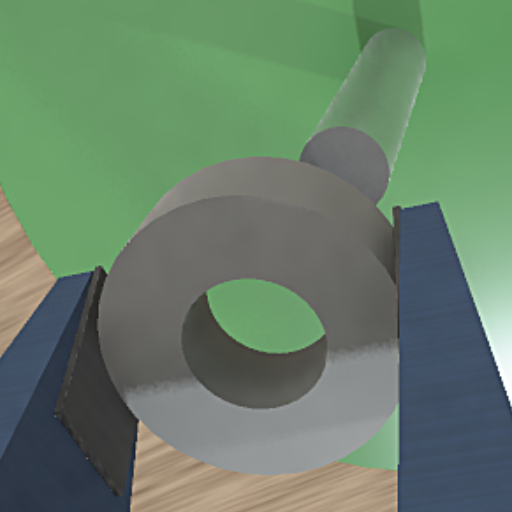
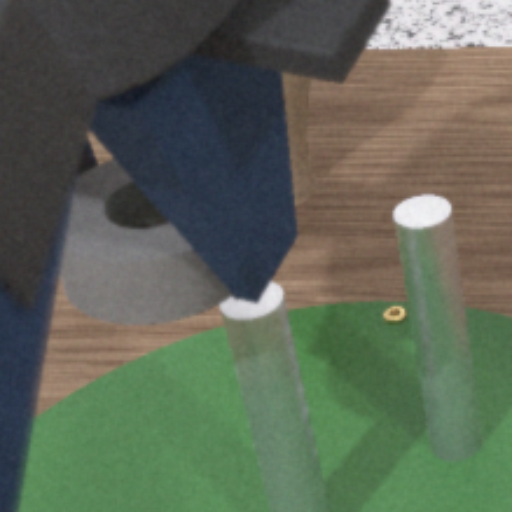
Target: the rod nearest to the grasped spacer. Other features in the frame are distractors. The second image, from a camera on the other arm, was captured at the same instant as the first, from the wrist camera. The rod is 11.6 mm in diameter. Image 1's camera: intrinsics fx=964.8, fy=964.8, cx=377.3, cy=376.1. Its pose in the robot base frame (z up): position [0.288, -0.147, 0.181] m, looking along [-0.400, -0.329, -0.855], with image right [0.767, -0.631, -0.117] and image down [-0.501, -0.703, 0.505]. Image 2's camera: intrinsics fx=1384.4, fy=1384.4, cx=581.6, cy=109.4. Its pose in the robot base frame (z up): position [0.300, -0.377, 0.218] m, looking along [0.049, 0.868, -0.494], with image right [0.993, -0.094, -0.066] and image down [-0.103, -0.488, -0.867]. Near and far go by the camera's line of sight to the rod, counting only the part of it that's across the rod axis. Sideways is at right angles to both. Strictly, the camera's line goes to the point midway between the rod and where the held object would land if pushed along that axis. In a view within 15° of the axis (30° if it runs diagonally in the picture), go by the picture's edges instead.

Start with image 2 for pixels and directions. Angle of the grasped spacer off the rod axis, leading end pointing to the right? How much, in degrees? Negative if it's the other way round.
-3

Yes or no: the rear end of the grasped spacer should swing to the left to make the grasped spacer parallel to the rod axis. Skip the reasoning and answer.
yes

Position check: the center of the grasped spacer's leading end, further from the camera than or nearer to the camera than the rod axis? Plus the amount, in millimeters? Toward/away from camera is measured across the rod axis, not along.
0.7 mm nearer

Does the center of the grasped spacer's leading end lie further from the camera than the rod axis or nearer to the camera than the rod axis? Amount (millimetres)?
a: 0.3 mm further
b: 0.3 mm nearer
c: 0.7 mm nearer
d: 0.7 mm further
c

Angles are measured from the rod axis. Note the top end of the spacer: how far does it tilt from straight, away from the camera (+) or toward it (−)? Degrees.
-2°
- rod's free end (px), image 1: [343, 172]
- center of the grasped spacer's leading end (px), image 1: [272, 294]
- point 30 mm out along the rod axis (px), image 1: [299, 269]
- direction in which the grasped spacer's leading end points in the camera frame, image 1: [0.05, -0.50, 0.87]
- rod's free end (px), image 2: [251, 299]
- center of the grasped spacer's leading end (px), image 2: [164, 263]
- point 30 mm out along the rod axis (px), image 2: [220, 162]
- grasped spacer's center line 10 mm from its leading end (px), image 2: [155, 217]
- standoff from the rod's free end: 13.0 mm
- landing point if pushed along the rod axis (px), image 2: [179, 321]
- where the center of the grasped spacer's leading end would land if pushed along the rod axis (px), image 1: [293, 252]

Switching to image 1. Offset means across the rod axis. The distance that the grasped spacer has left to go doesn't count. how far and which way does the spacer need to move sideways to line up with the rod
1.5 mm right

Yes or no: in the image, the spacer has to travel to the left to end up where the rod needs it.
No
